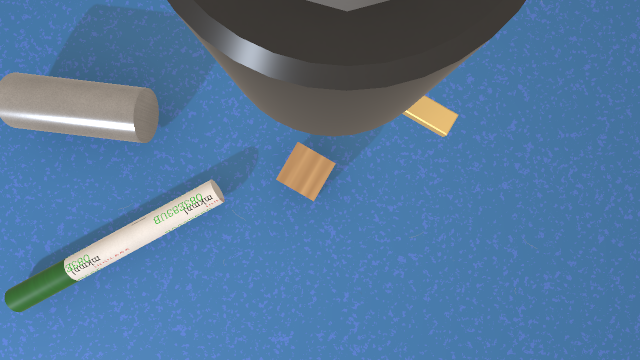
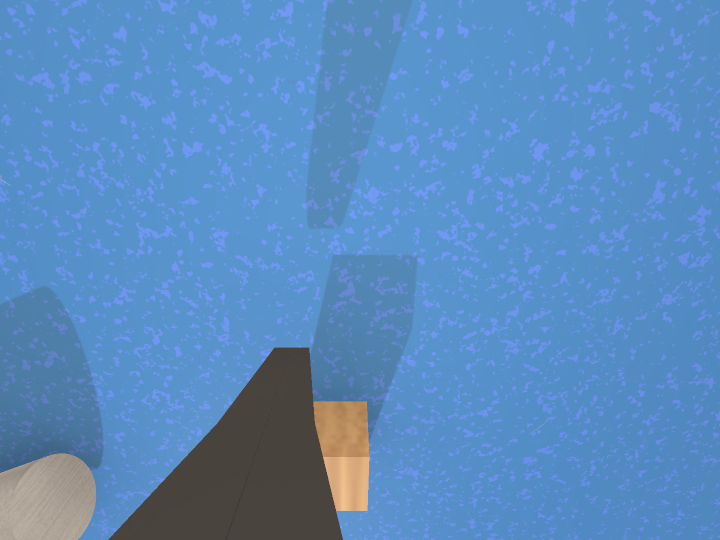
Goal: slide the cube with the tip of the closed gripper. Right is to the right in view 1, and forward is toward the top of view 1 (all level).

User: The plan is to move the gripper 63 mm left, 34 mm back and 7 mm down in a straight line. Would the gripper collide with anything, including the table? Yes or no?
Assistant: No
